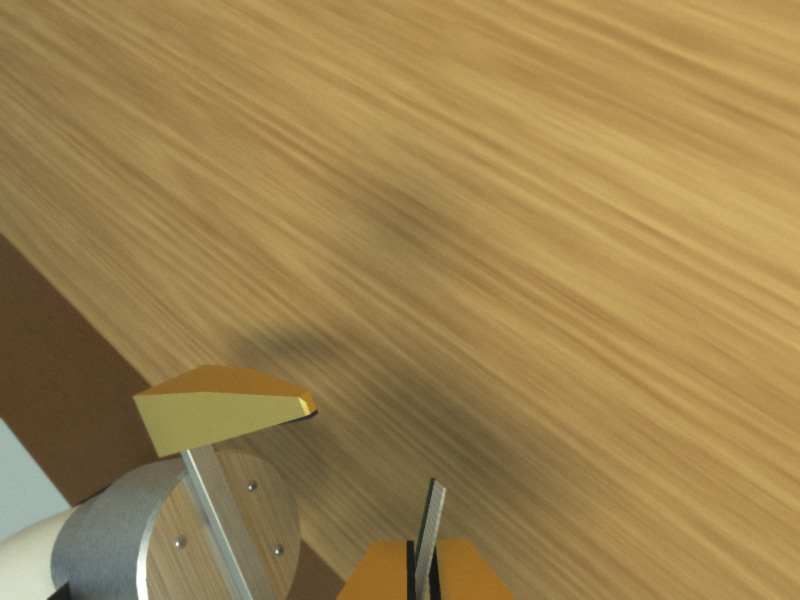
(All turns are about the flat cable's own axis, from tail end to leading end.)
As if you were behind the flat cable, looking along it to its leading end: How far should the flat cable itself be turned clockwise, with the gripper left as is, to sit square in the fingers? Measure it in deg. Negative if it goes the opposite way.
-15
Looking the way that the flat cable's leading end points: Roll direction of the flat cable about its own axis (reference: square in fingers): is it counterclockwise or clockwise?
Clockwise
